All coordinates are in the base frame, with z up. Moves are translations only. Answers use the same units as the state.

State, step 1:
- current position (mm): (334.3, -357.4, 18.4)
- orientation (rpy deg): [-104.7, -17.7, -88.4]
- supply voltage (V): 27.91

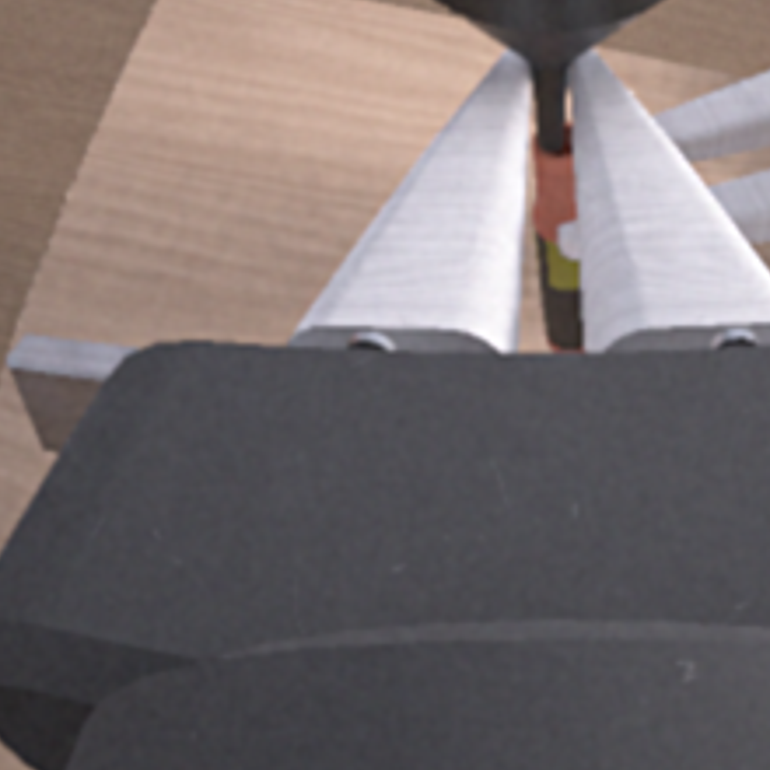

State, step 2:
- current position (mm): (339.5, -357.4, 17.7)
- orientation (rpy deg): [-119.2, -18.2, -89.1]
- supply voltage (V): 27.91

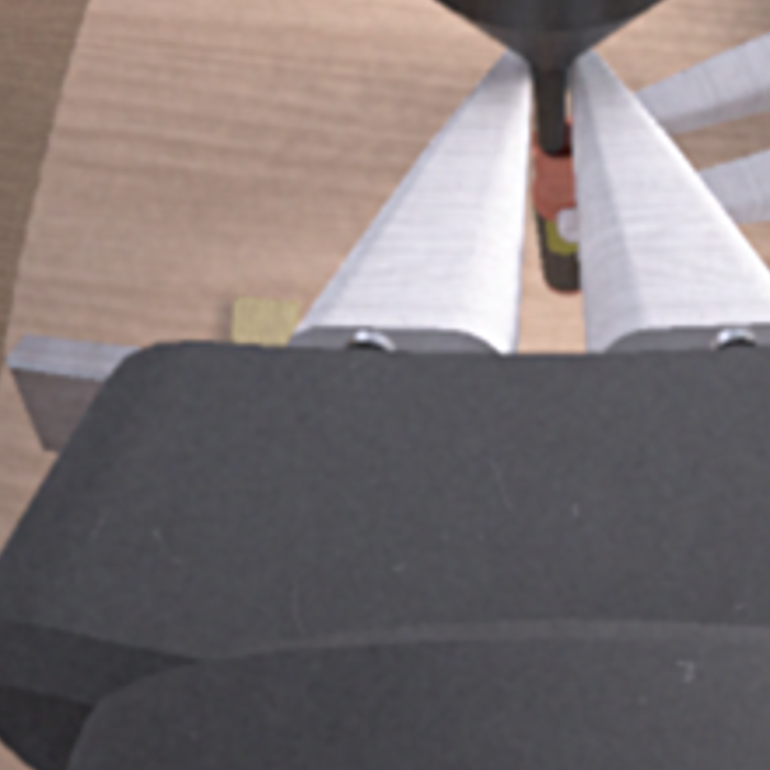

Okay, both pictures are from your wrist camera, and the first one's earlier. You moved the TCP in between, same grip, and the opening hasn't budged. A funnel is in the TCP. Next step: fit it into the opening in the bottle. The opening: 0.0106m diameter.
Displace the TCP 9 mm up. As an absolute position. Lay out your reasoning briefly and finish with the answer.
Now at (339.5, -357.4, 17.7)
Move by (0.0, 0.0, 9.0)
x: 339.5 + 0.0 = 339.5
y: -357.4 + 0.0 = -357.4
z: 17.7 + 9.0 = 26.7
Final answer: (339.5, -357.4, 26.7)

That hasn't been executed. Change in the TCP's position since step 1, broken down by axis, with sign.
(5.2, 0.0, -0.7)
